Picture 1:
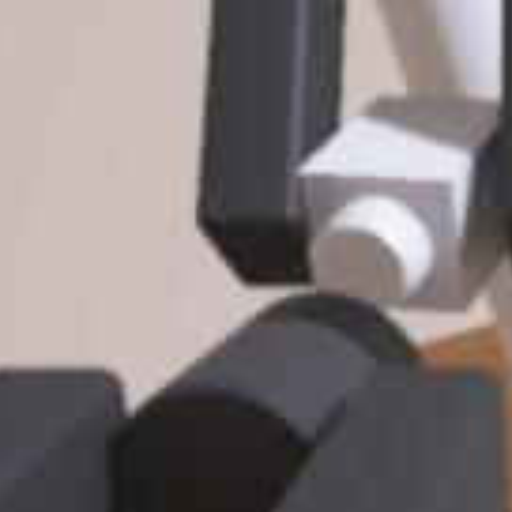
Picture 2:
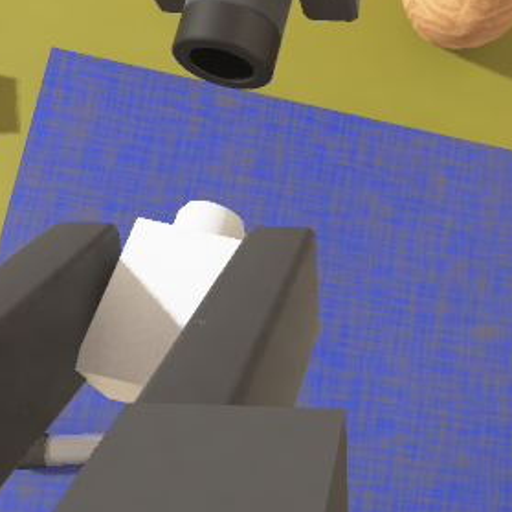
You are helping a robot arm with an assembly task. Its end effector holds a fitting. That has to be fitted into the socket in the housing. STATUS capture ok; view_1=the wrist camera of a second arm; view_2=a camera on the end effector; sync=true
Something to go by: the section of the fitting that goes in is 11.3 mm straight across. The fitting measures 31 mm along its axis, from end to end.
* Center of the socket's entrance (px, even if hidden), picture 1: [331, 388]
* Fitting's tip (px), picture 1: [360, 269]
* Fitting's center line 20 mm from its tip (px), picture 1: [424, 196]
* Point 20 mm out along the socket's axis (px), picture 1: [400, 320]
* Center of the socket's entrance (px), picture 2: [221, 65]
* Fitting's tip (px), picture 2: [215, 215]
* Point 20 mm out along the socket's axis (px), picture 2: [193, 167]
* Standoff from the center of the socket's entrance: 28.6 mm
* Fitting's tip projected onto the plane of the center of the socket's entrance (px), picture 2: [255, 64]
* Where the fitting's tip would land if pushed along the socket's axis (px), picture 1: [254, 358]

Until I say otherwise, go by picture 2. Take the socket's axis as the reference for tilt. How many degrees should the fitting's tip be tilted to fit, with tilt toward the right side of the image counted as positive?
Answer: -6°

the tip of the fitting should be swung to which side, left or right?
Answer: left

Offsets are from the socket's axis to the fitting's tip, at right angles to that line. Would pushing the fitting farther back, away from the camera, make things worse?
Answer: No

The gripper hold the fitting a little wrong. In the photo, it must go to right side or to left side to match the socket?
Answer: Left side

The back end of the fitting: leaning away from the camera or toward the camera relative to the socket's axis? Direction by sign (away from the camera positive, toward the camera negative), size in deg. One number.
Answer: -7

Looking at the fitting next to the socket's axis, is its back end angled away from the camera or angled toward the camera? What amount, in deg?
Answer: 7° toward
